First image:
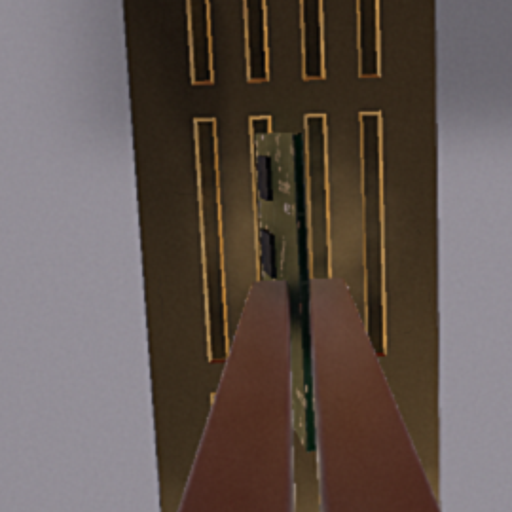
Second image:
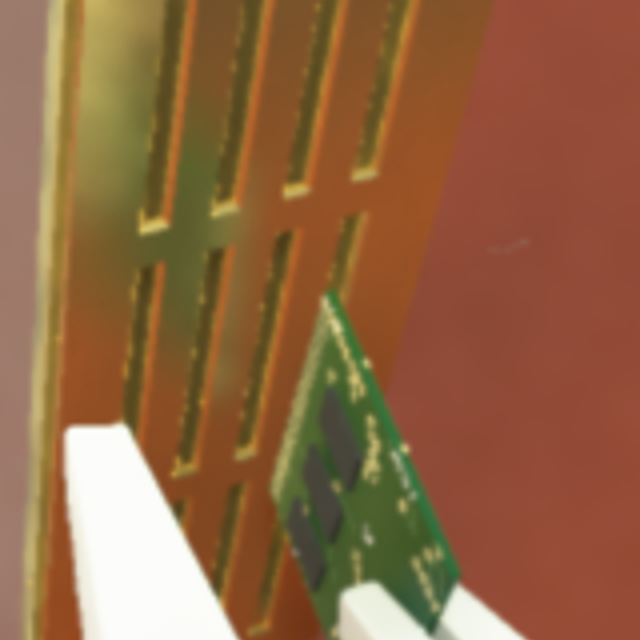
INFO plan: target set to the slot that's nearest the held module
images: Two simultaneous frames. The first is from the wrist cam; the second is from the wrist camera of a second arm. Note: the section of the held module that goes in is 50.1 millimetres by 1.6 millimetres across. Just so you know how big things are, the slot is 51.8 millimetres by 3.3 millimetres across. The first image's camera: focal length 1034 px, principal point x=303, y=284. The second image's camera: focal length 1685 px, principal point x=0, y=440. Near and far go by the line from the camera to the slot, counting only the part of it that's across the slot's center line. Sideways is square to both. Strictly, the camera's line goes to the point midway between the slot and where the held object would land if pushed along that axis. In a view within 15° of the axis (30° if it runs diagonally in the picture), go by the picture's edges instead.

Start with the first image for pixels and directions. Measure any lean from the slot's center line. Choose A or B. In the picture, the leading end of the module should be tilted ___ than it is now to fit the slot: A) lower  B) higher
B

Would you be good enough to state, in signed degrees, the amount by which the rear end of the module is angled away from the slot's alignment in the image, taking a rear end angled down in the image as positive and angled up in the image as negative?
-4°

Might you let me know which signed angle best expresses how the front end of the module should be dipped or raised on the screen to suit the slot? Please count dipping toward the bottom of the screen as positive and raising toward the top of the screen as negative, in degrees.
-4°

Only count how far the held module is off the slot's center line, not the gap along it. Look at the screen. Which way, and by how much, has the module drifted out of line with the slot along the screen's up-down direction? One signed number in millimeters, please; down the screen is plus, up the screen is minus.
+1.3 mm

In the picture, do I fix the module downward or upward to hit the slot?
Fix it upward in the picture.

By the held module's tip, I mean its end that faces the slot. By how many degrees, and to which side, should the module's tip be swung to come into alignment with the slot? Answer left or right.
8 degrees, right

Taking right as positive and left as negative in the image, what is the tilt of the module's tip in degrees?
-8°
